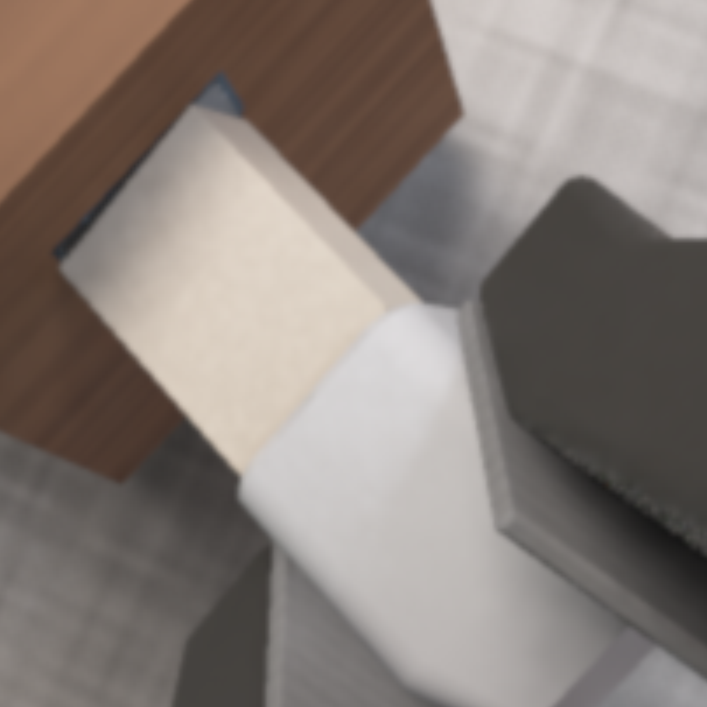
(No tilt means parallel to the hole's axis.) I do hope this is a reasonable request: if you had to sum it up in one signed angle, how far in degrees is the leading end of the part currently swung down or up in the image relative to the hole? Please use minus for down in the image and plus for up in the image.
+4°
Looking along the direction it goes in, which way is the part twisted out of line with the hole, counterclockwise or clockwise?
It's twisted 17° counterclockwise out of line.
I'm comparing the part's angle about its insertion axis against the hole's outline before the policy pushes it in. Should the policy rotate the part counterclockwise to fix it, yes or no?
No.
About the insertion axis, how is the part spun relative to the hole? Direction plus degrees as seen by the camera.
CCW 17°
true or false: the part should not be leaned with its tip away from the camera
true
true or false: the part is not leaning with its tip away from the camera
false
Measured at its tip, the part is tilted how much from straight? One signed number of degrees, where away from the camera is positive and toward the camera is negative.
+9°
